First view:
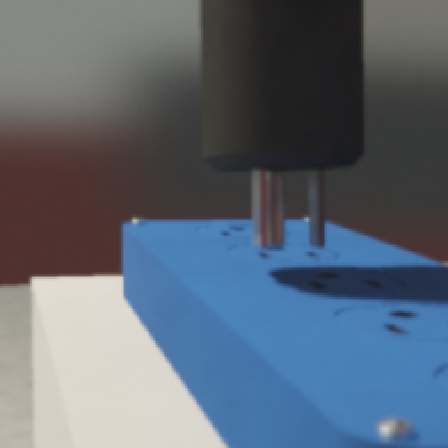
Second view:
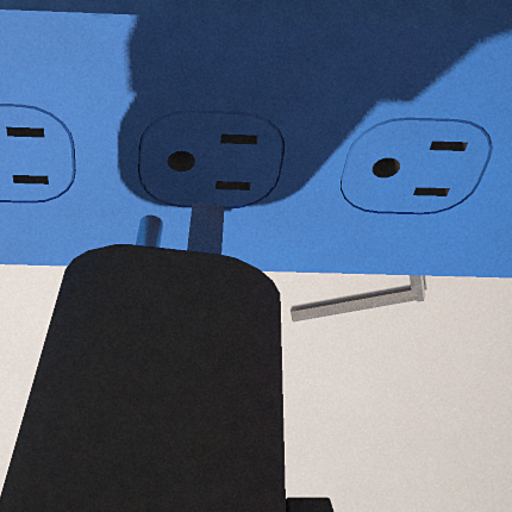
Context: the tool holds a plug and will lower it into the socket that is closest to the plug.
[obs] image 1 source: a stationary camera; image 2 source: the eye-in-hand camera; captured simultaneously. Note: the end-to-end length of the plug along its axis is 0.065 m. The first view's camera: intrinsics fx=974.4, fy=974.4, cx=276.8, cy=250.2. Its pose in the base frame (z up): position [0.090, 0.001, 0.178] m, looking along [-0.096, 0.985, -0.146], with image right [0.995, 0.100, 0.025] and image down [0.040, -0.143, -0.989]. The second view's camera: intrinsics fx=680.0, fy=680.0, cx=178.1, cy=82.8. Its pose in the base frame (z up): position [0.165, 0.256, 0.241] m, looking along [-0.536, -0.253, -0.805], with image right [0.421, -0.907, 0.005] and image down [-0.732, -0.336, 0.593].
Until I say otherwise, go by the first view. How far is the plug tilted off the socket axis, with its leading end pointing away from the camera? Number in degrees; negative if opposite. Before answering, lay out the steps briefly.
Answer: If it were straight, the plug would be seen about 82° from end-on
It's seen about 87° from end-on
Its rear end leans 87 - 82 = 5° farther from the camera, so its leading end points closer to the camera
Final answer: -5
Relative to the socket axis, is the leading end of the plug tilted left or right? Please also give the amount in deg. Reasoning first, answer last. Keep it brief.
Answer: Leading end at [282, 247]
50 mm back along its center line: [279, 16]
If it were straight, that would be at [288, 13]
The difference has a component of 9.6 px left
At about 4.67 px/mm, that's 9.6 / 4.67 = 2.1 mm
Its rear end leans asin(2.1 / 50) = 2° that way, so its leading end points right
Final answer: 2° right
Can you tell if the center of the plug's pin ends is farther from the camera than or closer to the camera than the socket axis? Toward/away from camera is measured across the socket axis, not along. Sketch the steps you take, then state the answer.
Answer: The first view: leading end at [282, 247], socket at [337, 280]
The second view: leading end at [180, 224], socket at [210, 162]
Let g be the gap along the axis, d the offset away from the first view's camera, and s the offset to the right in the first view
s ≈ -12.2 mm
In the first view it looks 6.8 mm out along the axis: 0.98 g + 0.17 d + 0.01 s = 6.8
In the second view it looks -6.8 mm across the axis (right is positive): -0.9 d + 0.43 s = -6.8
Solving: g = 6.8 mm, d = 1.7 mm
Final answer: farther
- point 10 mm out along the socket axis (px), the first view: [338, 234]
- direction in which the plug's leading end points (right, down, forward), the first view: [0.01, 1.00, 0.05]
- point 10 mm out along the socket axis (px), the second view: [212, 198]
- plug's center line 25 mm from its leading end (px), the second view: [166, 334]
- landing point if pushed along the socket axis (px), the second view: [180, 200]
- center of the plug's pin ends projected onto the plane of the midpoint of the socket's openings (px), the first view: [281, 277]
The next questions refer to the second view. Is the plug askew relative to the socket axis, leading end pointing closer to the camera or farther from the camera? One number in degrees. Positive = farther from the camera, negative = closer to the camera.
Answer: 0
